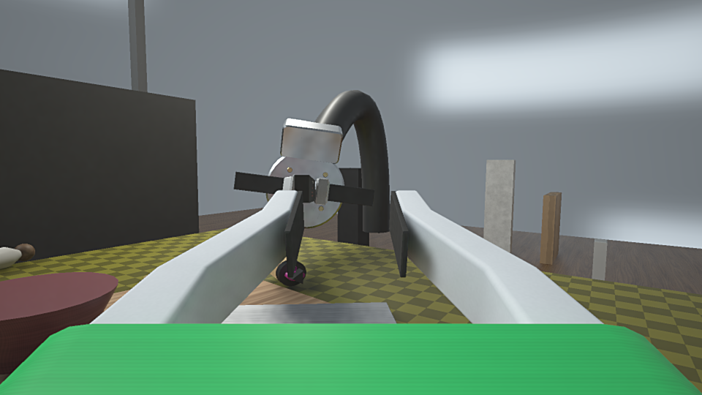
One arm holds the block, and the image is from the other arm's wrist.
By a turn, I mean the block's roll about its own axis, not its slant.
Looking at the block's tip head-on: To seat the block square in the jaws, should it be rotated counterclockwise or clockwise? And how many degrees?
7° clockwise
